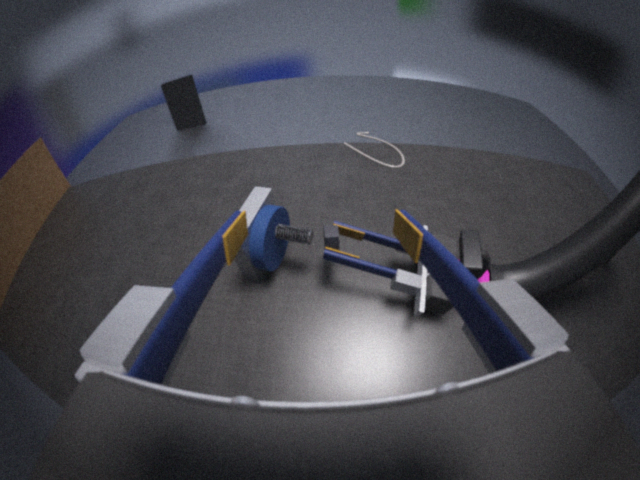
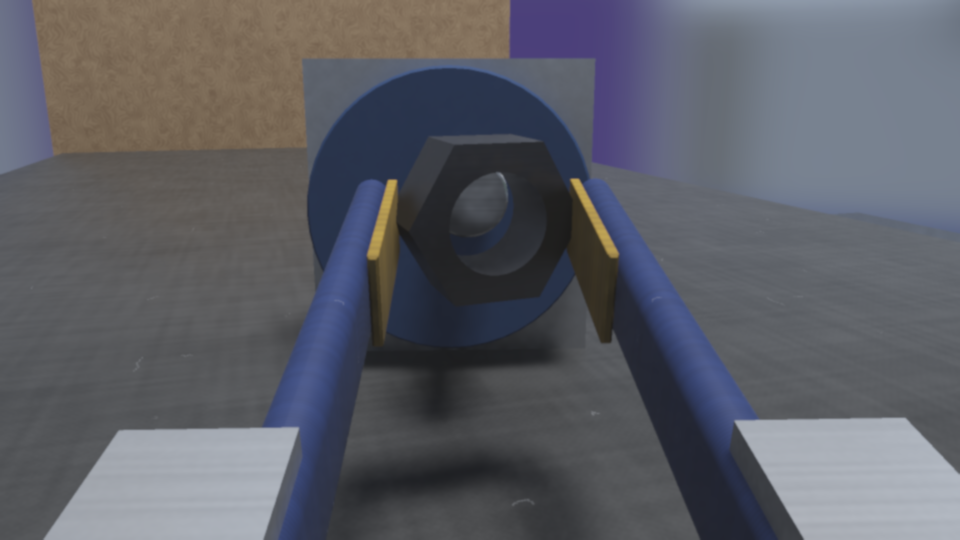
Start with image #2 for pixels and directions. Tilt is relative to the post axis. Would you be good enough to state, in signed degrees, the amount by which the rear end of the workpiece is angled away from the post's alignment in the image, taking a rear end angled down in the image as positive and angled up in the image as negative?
+2°

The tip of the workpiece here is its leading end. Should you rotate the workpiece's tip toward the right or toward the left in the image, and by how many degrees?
Toward the right, 19°

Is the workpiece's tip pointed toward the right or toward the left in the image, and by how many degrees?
Toward the left, 19°
